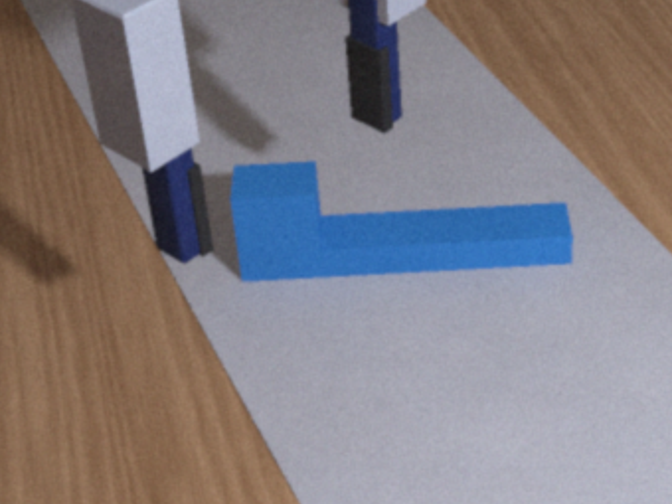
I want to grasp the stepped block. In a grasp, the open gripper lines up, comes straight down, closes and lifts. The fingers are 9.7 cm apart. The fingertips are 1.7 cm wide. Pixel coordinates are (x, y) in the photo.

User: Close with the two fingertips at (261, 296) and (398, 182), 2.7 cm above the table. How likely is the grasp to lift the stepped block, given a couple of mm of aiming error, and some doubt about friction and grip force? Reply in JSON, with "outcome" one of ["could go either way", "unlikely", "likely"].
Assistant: {"outcome": "unlikely"}
